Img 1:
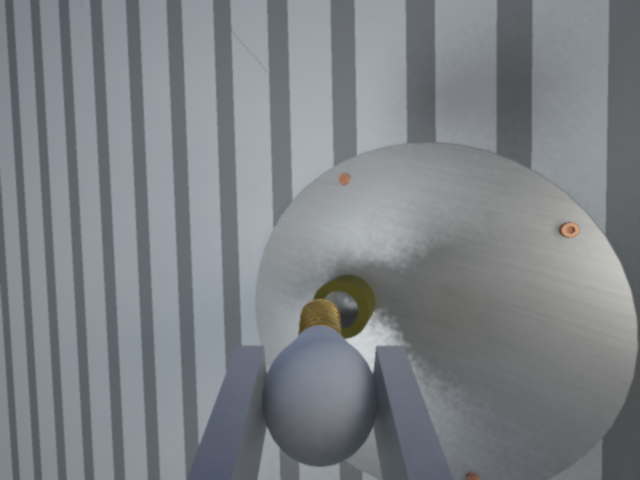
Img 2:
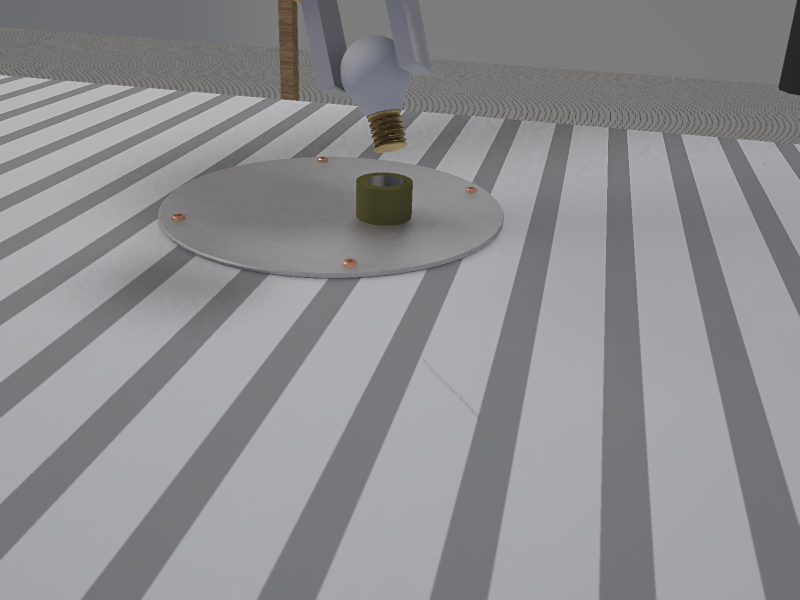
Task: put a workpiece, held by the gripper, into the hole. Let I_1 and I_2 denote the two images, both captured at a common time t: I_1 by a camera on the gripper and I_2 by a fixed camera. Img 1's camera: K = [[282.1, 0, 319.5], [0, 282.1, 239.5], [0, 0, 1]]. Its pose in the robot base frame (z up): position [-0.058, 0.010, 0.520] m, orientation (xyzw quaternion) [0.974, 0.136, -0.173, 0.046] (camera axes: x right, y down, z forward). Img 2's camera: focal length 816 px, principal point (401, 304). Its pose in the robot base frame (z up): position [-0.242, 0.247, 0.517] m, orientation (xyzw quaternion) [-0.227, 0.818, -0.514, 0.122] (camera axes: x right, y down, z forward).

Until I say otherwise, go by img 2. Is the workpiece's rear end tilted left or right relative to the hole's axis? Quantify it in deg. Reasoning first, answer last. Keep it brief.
Leading end at (391, 148)
30 mm back along its center line: (376, 74)
If it were straight, that would be at (393, 71)
The difference has a component of 17.4 px left
At about 2.58 px/mm, that's 17.4 / 2.58 = 6.7 mm
Its rear end leans asin(6.7 / 30) = 13° that way, so its leading end points right
Answer: Left, 13 deg
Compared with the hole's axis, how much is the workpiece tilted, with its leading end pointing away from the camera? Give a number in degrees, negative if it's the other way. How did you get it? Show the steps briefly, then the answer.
If it were straight, the workpiece would be seen about 75° from end-on
It's seen about 100° from end-on
Its rear end leans 100 - 75 = 25° away from the camera, so its leading end points toward the camera
Answer: -25
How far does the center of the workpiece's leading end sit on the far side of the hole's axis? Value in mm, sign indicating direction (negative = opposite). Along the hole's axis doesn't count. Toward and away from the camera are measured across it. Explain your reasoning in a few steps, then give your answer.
Img 2: leading end at (391, 148), hole at (384, 180)
Img 1: leading end at (319, 314), hole at (339, 309)
Let g be the gap along the axis, d the offset away from img 2's camera, and s the offset to the right in img 2
s ≈ 2.3 mm
In img 2 it looks 12.6 mm out along the axis: 0.95 g + 0.3 d = 12.6
In img 1 it looks -3.4 mm across the axis (down is positive): 0.85 d - 0.52 s = -3.4
Solving: g = 14.1 mm, d = -2.6 mm
Answer: -2.6
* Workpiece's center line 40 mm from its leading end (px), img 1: (319, 431)
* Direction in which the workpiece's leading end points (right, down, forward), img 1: [0.00, -0.39, 0.92]
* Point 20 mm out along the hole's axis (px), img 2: (385, 132)
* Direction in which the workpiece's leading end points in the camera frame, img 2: [0.20, 0.98, 0.01]
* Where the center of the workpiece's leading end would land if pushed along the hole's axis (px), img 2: (390, 183)
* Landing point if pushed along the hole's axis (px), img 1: (332, 304)
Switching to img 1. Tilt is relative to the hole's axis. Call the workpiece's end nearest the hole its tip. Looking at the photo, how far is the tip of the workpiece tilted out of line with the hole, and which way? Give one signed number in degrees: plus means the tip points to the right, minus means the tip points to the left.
-19°
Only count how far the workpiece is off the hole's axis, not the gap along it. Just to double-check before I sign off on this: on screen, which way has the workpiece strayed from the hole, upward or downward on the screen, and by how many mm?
Upward, 1.9 mm
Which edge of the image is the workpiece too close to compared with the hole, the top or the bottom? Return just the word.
top
